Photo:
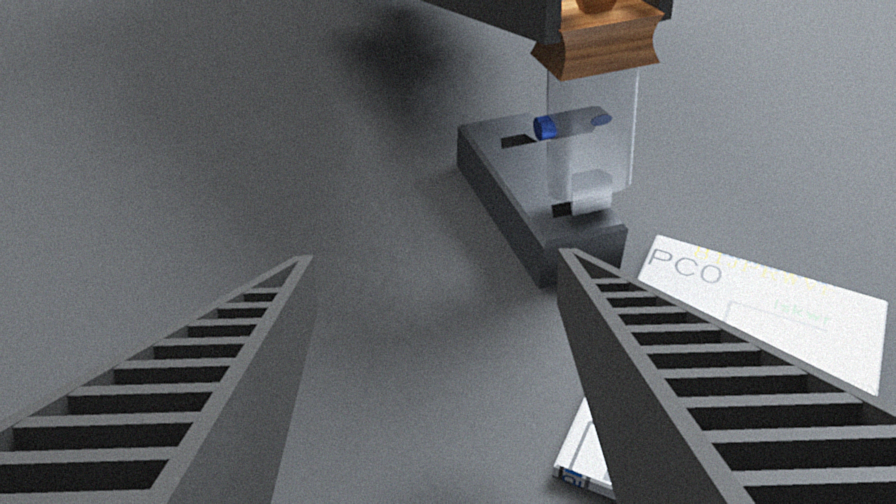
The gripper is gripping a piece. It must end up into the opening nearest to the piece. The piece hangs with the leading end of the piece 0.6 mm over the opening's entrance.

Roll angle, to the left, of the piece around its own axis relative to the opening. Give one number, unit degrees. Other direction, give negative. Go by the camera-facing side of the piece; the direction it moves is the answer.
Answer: 3
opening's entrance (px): (568, 208)
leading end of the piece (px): (587, 207)
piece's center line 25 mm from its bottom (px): (591, 118)
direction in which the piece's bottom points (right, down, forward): [0.06, 0.82, 0.57]
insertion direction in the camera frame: [-0.02, 0.76, 0.65]
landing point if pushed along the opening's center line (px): (587, 209)
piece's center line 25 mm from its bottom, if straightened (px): (601, 123)
